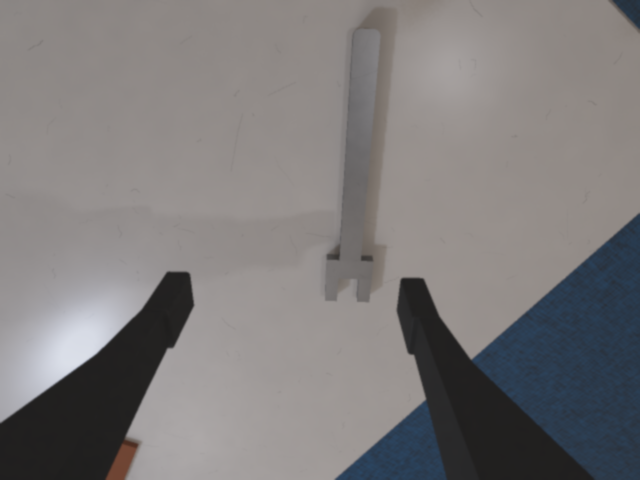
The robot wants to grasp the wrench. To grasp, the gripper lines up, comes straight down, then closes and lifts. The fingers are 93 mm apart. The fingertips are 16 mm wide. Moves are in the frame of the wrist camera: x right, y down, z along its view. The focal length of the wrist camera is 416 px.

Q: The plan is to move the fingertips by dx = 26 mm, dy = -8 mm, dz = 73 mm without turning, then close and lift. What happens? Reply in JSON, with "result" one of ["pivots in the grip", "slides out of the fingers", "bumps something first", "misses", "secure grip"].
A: {"result": "misses"}

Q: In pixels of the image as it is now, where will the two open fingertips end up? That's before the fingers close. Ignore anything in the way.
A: (270, 262) and (418, 266)

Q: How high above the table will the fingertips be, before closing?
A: 27 mm

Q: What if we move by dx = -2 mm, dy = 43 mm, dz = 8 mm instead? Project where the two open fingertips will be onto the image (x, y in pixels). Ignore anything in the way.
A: (193, 378) and (390, 383)

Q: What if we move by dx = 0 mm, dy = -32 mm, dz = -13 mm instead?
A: (183, 217) and (404, 223)

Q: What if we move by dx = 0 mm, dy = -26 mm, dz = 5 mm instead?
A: (195, 231) and (396, 237)

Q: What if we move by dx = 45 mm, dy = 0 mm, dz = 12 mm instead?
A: (294, 286) and (487, 291)
